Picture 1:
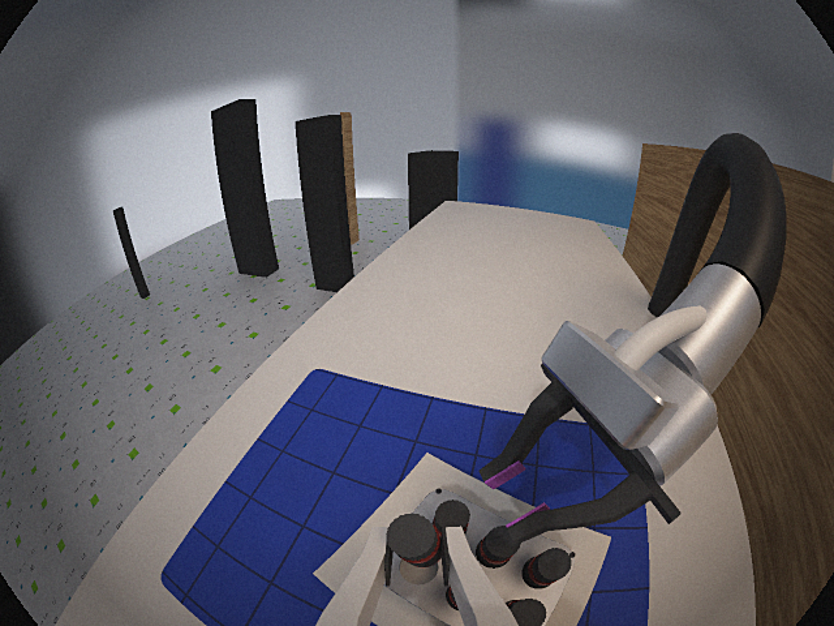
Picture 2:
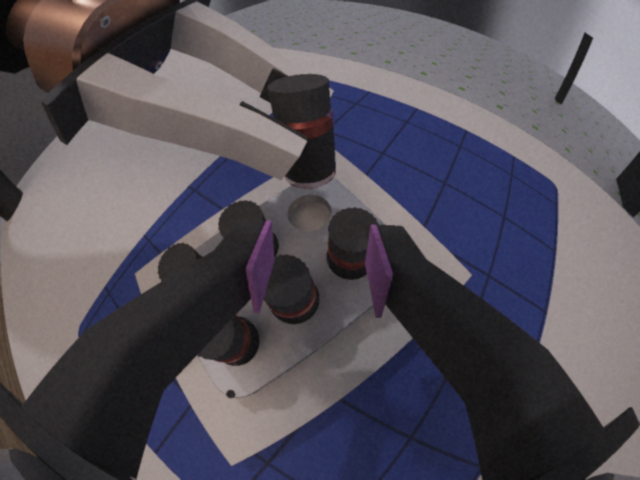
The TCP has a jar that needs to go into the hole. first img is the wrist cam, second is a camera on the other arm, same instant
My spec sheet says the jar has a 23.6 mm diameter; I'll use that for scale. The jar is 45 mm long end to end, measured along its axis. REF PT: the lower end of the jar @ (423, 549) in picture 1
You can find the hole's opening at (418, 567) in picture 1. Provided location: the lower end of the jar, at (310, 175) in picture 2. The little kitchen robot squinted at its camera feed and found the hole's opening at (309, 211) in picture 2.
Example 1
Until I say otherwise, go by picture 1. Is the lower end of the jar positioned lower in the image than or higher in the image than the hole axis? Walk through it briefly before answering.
Lower end at (423, 549), hole at (418, 567)
Gap along the axis ≈ 36.5 mm
Pushed straight in, it lands at (423, 560)
Its miss has a component of 6.7 px toward the top of the picture
Scale that way ≈ 1.32 px/mm
Offset = 6.7 / 1.32 = 5.1 mm
Answer: Higher
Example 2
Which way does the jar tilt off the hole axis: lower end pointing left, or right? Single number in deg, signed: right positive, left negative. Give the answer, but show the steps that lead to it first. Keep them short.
Lower end at (423, 549)
30 mm back along its center line: (415, 540)
If it were straight, that would be at (424, 536)
The difference has a component of 8.9 px left
At about 2.04 px/mm, that's 8.9 / 2.04 = 4.4 mm
Its back end leans asin(4.4 / 30) = 8° that way, so its lower end points right
Answer: 8
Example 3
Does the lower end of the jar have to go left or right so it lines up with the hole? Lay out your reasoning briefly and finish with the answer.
Lower end at (423, 549), hole at (418, 567)
Gap along the axis ≈ 36.5 mm
Pushed straight in, it lands at (423, 560)
Its miss has a component of 4.6 px right
Scale that way ≈ 1.5 px/mm
Offset = 4.6 / 1.5 = 3.1 mm
Answer: Left
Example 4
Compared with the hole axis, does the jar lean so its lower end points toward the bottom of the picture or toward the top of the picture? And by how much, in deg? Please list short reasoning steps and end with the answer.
Lower end at (423, 549)
30 mm back along its center line: (415, 540)
If it were straight, that would be at (424, 536)
The difference has a component of 3.8 px toward the bottom of the picture
At about 1.8 px/mm, that's 3.8 / 1.8 = 2.1 mm
Its back end leans asin(2.1 / 30) = 4° that way, so its lower end points toward the top of the picture
Answer: 4° up
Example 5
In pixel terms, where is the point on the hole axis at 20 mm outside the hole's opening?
(418, 562)
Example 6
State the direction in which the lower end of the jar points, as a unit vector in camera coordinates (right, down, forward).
[0.15, 0.79, 0.59]
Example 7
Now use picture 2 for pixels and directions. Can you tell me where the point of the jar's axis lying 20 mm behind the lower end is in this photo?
(305, 138)
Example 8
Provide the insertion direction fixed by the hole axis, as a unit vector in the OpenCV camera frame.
[0.06, 0.47, 0.88]
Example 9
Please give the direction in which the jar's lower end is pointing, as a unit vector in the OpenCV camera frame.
[0.08, 0.60, 0.79]
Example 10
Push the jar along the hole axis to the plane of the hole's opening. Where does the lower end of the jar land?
(316, 217)
